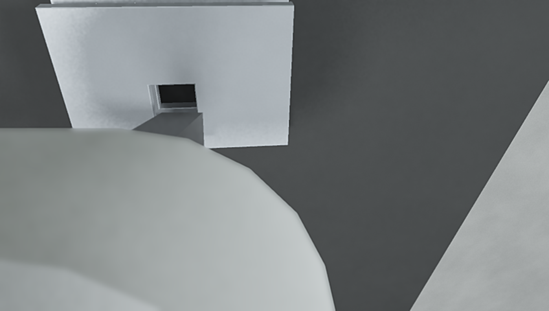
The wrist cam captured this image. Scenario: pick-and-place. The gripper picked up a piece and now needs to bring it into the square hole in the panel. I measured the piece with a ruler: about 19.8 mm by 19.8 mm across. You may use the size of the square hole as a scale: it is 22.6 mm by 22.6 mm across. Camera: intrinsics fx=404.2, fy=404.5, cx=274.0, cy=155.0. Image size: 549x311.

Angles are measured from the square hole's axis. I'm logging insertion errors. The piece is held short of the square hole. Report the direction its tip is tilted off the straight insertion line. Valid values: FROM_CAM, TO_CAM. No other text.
FROM_CAM

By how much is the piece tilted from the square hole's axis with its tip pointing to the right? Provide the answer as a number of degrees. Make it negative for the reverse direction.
11

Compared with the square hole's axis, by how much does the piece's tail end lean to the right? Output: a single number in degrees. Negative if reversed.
-11

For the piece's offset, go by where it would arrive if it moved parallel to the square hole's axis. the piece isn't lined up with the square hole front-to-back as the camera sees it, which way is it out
back, away from the camera

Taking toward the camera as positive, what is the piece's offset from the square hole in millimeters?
-4.0 mm

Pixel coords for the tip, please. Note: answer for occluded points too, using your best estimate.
[183, 132]

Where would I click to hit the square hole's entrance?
[174, 105]

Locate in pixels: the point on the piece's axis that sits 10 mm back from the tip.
[178, 137]

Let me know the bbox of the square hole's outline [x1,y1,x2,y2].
[148, 84, 198, 124]

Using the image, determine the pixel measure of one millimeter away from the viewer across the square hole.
1.7

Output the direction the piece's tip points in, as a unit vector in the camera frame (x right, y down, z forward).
[0.00, -0.26, 0.97]

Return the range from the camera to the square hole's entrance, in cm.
21.5 cm

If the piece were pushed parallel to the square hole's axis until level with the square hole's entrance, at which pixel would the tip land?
[186, 114]

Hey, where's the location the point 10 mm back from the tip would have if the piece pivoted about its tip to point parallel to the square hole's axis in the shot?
[181, 144]

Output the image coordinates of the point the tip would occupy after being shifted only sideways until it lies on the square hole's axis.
[170, 123]
